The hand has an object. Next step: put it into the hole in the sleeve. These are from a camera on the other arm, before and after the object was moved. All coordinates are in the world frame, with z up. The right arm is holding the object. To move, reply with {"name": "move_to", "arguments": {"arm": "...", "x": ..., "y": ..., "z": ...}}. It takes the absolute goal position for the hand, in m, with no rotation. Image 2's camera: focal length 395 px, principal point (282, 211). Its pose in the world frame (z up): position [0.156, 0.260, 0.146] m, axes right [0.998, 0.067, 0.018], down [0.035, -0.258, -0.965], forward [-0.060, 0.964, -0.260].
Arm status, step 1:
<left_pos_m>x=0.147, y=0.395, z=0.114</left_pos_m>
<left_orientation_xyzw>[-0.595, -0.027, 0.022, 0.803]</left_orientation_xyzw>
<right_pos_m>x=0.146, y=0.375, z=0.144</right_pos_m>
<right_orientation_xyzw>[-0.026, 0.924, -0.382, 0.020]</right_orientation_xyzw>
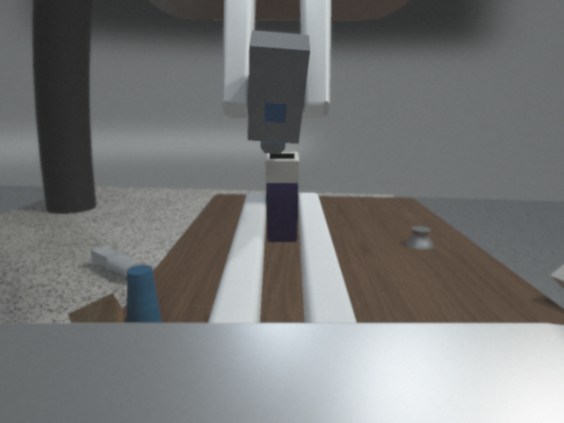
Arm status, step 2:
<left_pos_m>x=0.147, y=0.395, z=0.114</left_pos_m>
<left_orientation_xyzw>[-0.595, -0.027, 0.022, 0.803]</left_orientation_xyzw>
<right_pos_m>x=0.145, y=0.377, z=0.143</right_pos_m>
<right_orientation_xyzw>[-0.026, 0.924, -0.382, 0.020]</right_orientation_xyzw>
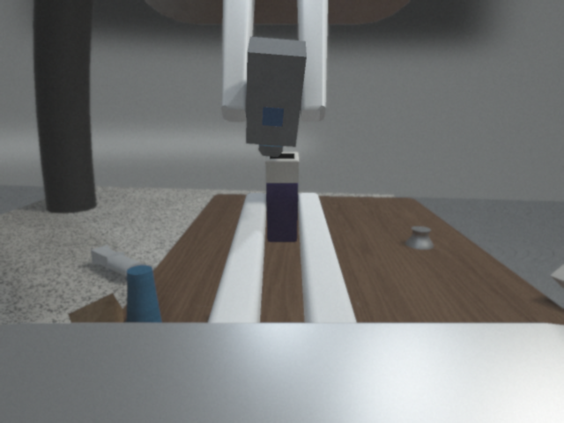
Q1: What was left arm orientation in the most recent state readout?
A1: [-0.595, -0.027, 0.022, 0.803]
